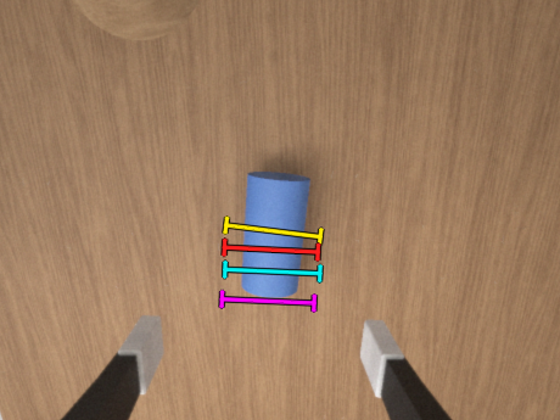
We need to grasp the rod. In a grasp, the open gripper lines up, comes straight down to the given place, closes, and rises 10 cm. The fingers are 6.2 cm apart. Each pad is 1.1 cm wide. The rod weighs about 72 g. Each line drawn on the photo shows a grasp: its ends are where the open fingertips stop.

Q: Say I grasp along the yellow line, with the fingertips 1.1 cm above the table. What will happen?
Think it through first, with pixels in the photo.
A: Open fingertips: (226, 225) and (320, 236)
Way in: clear.
The fingers overlap it by 2.7 cm from their tips.
Width at the pads: 3.7 cm
Once gripped, the pads press on it head-on.
Weight: about 72 g
Center of mass: (274, 233), 0.0 cm horizontally from the middle of where it's gripped
The pads can hold that.
Answer: It's held firmly, and lifts cleanly.
